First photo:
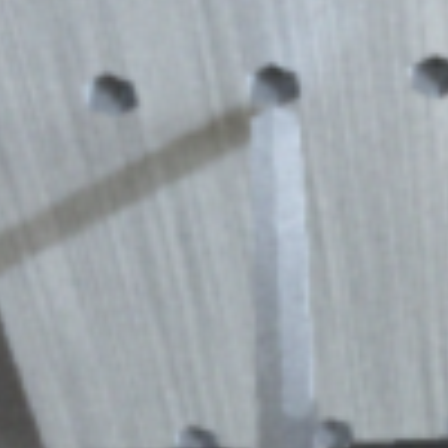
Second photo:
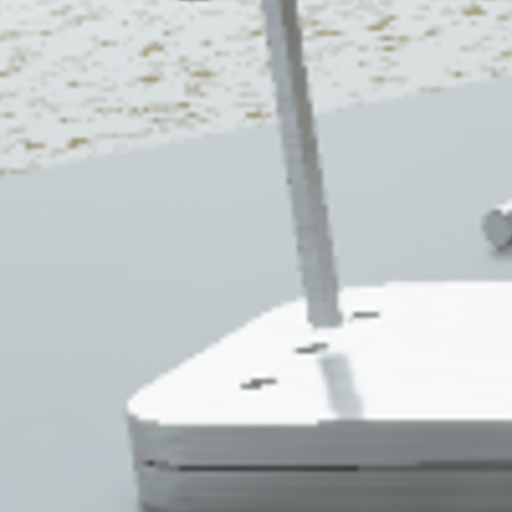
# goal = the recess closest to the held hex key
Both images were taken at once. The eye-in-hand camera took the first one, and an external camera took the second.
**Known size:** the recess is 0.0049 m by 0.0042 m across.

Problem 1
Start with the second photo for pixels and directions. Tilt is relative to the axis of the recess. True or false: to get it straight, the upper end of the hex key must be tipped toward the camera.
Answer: True
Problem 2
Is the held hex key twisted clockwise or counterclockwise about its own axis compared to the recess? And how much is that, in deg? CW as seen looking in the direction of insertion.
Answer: 0°
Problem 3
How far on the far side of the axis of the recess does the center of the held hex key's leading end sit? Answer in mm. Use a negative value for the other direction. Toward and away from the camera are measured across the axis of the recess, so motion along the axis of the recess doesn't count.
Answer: -1.1
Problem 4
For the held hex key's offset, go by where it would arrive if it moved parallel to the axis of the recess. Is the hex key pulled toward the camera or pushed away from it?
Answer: pulled
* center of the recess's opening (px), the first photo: (273, 86)
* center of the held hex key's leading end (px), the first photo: (275, 125)
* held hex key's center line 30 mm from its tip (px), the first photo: (285, 386)
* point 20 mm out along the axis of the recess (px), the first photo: (259, 256)
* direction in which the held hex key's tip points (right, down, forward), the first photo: [-0.14, -0.63, 0.76]
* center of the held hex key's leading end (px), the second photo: (326, 328)
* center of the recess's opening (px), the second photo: (312, 348)
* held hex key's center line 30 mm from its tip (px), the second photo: (287, 63)
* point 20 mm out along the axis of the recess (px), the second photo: (286, 176)
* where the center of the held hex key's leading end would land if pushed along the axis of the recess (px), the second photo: (329, 348)
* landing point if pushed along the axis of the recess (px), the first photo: (277, 107)
